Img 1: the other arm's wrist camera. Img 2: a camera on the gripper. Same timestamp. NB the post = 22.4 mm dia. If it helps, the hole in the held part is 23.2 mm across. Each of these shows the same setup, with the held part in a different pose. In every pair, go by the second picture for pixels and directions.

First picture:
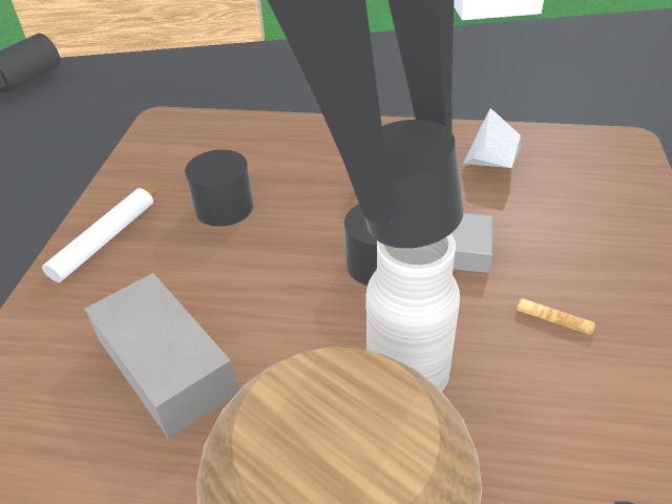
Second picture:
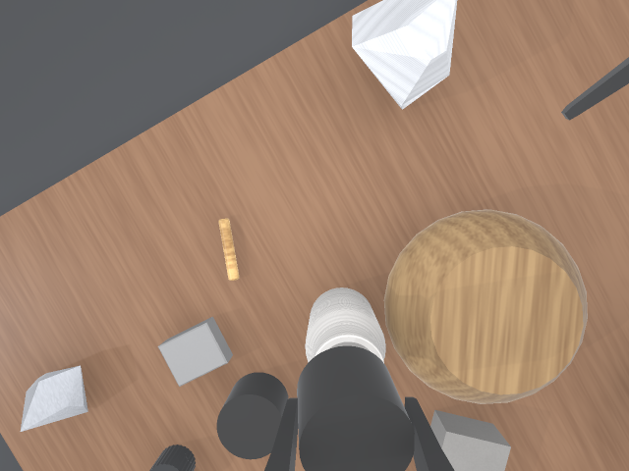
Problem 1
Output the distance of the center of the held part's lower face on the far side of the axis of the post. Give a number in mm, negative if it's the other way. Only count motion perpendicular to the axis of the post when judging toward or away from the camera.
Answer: 2

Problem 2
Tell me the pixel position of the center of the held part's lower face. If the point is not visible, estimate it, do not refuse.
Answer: (344, 388)

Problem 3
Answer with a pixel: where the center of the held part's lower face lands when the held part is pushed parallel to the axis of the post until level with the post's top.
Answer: (343, 377)

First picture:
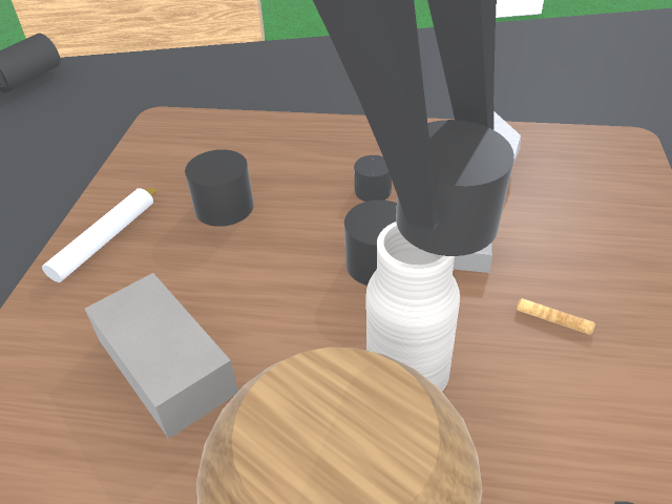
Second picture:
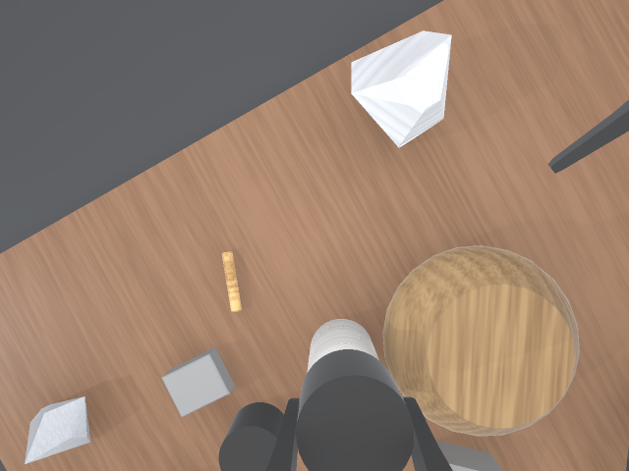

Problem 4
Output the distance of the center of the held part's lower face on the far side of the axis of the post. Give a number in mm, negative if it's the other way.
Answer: -8

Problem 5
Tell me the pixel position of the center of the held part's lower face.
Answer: (348, 396)

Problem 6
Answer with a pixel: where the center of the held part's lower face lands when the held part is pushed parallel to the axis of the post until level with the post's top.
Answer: (346, 381)

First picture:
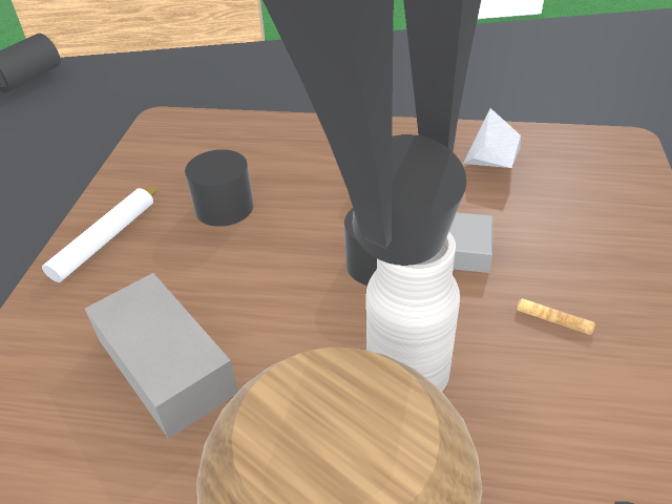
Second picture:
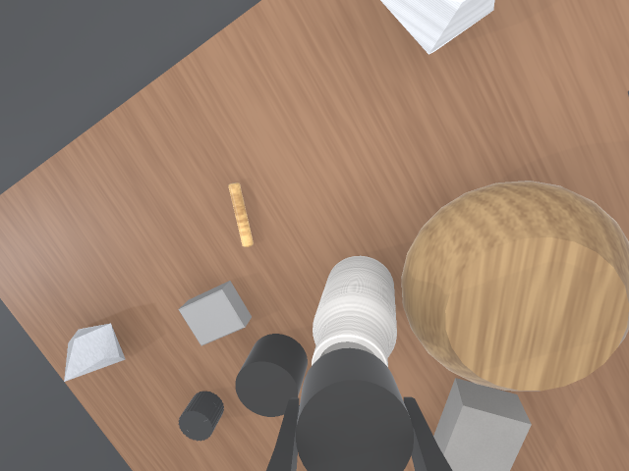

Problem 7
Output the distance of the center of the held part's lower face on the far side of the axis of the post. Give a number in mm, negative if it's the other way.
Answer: 5

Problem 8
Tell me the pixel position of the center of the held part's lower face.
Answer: (349, 394)

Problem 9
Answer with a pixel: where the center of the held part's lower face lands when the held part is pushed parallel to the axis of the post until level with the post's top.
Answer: (350, 385)
